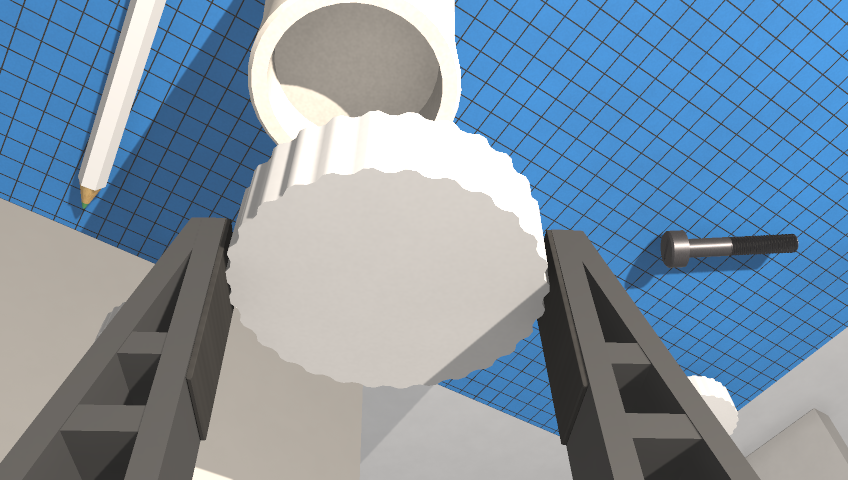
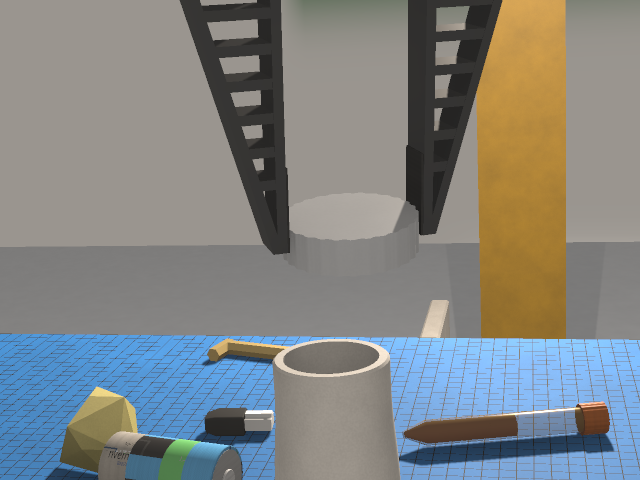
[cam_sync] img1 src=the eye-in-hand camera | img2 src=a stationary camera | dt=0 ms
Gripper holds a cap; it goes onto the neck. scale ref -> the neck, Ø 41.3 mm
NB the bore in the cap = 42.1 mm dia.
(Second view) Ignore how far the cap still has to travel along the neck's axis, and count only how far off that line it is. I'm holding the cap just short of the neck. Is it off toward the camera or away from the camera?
It's off toward the camera.
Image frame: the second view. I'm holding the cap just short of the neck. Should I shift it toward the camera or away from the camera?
I should shift it away from the camera.
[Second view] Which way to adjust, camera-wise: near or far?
Far.
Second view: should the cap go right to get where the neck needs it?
no
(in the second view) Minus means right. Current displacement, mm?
-9 mm
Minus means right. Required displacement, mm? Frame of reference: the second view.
9 mm
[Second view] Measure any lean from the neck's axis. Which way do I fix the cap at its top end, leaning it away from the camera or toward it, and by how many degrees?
Away from the camera, 8°
